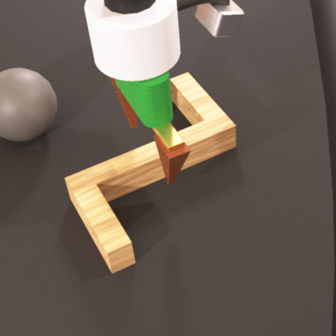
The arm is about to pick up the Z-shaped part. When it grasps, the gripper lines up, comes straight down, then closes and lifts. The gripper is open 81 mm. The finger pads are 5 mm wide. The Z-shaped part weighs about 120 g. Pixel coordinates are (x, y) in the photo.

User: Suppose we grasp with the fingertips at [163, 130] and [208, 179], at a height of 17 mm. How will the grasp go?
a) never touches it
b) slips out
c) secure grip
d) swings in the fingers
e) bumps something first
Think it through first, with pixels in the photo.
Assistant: Way in: clear.
The fingers overlap it by 12 mm from their tips.
Width at the pads: 22 mm
Once gripped, the pads press on it about 5° from head-on.
Weight: about 120 g
Center of mass: [154, 161], 28 mm horizontally from the middle of where it's gripped
The pads can hold that.
Answer: c
